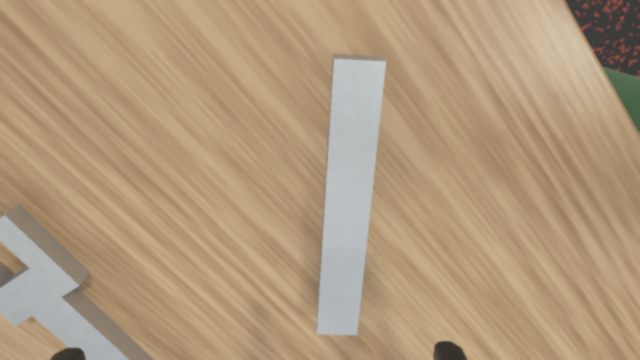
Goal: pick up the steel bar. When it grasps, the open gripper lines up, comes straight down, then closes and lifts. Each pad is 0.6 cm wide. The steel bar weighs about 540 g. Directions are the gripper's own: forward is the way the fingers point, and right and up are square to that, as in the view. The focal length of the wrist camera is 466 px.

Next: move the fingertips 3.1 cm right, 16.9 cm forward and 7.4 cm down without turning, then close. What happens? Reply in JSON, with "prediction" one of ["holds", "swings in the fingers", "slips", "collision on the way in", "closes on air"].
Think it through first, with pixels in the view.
Open fingertips: [294, 237] and [404, 235]
Their height above the table: 0.7 cm
Way in: clear.
The fingers overlap it by 1.0 cm from their tips.
Width at the pads: 2.4 cm
Once gripped, the pads press on it head-on.
Weight: about 540 g
Center of mass: [345, 208], 1.9 cm horizontally from the middle of where it's gripped
The pads can hold that.
Answer: {"prediction": "holds"}
